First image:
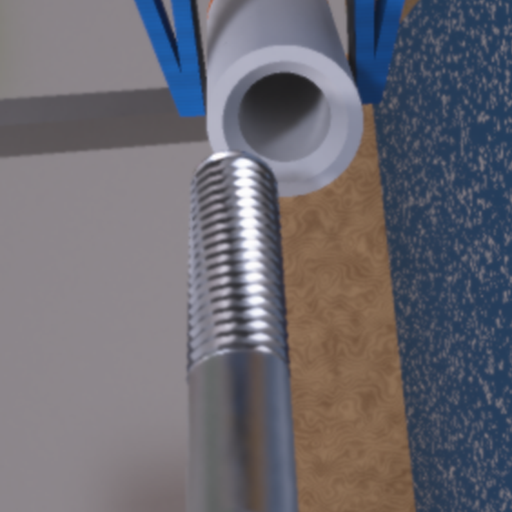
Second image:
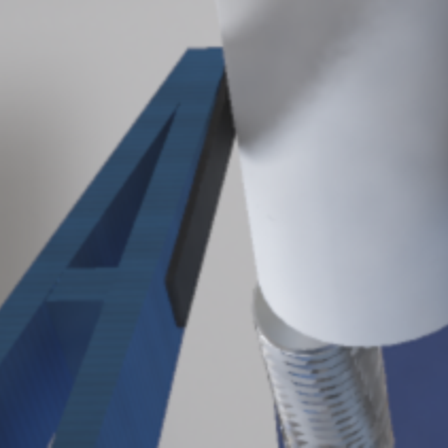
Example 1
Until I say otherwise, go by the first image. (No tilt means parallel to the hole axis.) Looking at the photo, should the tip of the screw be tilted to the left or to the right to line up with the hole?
To the left.

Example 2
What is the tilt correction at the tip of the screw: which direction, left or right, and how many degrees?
Left, 2°

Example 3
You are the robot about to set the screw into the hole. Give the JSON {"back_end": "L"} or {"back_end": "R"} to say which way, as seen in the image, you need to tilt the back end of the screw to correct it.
{"back_end": "R"}

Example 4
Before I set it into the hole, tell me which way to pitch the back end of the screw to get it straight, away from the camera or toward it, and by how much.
Toward the camera by 15°

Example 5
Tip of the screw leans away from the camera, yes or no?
No

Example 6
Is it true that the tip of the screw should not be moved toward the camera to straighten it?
Yes

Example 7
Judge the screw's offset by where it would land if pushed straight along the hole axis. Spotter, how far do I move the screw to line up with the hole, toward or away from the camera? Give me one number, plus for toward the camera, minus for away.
+3.3 mm

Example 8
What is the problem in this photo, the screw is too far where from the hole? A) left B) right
A

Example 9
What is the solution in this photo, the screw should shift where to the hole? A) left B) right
B
